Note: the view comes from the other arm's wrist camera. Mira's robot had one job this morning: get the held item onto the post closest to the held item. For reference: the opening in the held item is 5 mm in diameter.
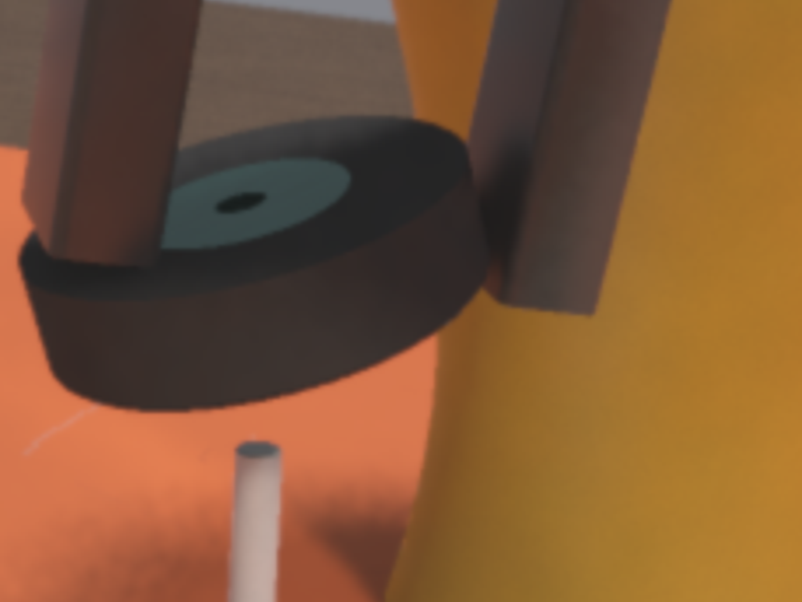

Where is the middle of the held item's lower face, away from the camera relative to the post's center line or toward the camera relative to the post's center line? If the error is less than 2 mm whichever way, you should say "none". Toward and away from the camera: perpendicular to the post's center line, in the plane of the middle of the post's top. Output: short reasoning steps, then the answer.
Lower end at [268, 313], post at [258, 447]
Gap along the axis ≈ 12.5 mm
Pushed straight on, it lands at [262, 437]
Its miss has a component of 10.4 px away from the camera
Scale that way ≈ 3.77 px/mm
Offset = 10.4 / 3.77 = 2.8 mm
So: away
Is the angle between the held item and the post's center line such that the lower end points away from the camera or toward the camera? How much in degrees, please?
away, 4°
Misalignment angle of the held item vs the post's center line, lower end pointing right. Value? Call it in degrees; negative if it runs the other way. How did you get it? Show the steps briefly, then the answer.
Lower end at [268, 313]
10 mm back along its center line: [243, 214]
If it were straight, that would be at [274, 209]
The difference has a component of 30.1 px left
At about 10.88 px/mm, that's 30.1 / 10.88 = 2.8 mm
Its upper end leans asin(2.8 / 10) = 16° that way, so its lower end points right
So: 16
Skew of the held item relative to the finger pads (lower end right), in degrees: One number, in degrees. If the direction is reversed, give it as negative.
24
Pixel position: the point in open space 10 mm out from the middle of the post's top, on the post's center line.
[263, 347]
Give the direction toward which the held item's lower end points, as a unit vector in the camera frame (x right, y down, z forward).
[0.23, 0.85, 0.47]
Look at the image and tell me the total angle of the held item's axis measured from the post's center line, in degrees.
17°
